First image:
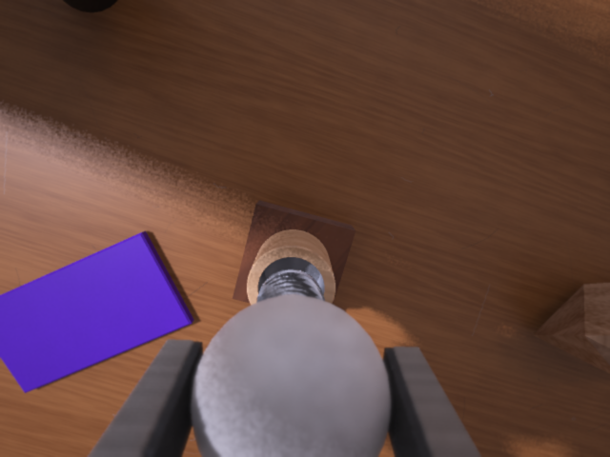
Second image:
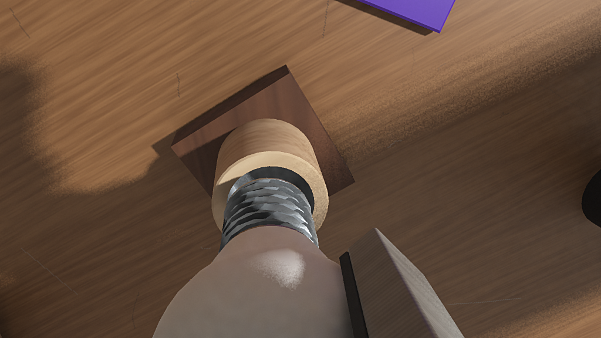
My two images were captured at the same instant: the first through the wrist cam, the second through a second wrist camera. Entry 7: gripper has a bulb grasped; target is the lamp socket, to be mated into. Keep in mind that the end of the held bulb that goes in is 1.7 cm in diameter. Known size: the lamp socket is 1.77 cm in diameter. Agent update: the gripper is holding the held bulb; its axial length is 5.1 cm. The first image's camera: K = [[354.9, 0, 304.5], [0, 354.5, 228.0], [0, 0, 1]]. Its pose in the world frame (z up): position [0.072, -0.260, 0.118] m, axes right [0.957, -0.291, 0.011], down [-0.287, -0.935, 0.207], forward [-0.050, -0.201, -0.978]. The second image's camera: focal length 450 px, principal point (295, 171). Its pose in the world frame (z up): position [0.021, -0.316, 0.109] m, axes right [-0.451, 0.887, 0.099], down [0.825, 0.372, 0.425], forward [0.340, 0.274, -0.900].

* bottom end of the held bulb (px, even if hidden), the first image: (290, 299)
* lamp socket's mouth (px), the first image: (291, 288)
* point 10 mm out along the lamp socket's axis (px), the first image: (290, 304)
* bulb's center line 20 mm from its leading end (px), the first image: (291, 340)
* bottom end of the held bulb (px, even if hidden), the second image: (268, 214)
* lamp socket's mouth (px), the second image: (270, 206)
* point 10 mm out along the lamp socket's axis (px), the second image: (273, 233)
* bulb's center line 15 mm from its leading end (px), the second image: (269, 263)
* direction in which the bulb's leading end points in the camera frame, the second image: [-0.07, -0.44, 0.89]
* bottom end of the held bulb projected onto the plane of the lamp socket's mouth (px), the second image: (267, 203)
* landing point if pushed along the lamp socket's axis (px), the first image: (291, 292)
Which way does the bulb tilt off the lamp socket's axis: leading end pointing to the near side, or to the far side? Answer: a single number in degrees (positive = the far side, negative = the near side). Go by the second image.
-1
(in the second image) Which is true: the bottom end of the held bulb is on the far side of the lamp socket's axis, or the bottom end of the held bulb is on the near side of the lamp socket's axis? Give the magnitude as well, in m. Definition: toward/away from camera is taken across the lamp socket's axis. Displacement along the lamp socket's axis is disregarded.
0.0008 m to the near side
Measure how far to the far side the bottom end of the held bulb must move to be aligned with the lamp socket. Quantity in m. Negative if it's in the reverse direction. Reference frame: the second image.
0.0008
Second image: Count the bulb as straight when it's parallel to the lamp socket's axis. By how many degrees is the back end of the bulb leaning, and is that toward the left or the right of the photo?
2°, toward the left.
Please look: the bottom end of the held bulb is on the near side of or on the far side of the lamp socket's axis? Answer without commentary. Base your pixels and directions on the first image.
far side
